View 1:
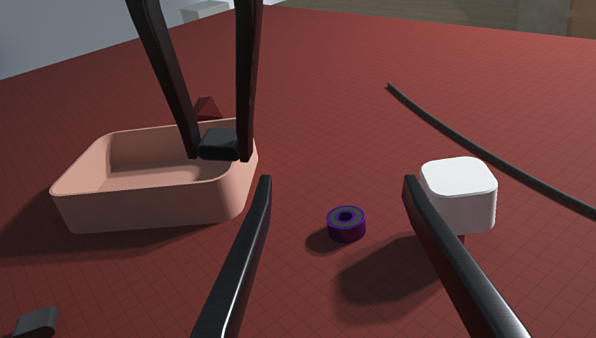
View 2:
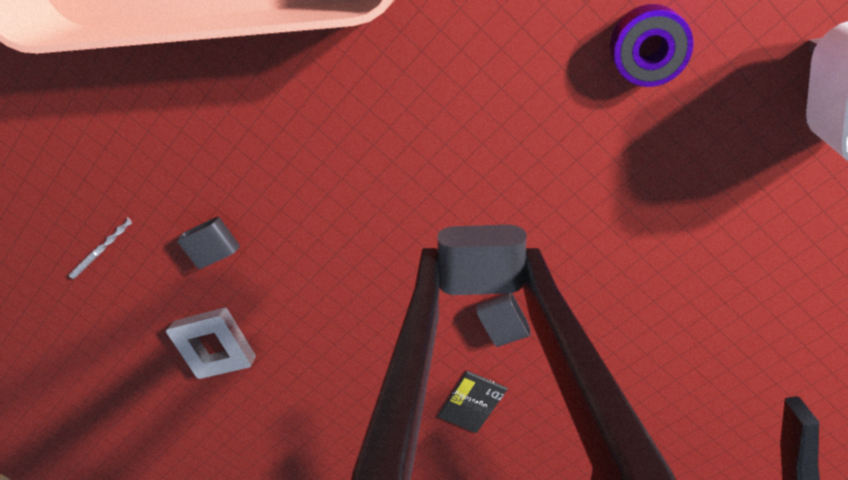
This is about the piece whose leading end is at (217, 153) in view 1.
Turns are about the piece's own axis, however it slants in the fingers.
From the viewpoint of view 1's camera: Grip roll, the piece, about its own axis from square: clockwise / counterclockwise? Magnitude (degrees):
1° clockwise
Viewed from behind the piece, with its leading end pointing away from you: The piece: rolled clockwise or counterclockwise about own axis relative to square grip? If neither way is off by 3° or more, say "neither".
neither
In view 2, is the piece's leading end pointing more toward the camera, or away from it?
away
